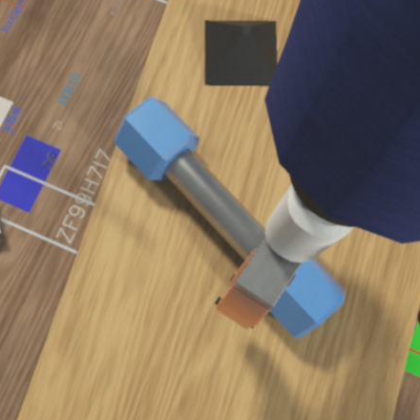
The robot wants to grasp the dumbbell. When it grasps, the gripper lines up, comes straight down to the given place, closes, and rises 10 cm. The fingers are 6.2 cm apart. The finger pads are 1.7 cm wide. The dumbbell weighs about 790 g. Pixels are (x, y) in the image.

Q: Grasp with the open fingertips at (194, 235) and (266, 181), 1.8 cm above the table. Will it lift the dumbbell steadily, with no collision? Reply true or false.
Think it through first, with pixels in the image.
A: Way in: clear.
The fingers overlap it by 1.4 cm from their tips.
Width at the pads: 2.4 cm
Once gripped, the pads press on it head-on.
Weight: about 790 g
Center of mass: (226, 214), 0.2 cm horizontally from the middle of where it's gripped
The pads can hold that.
Answer: true
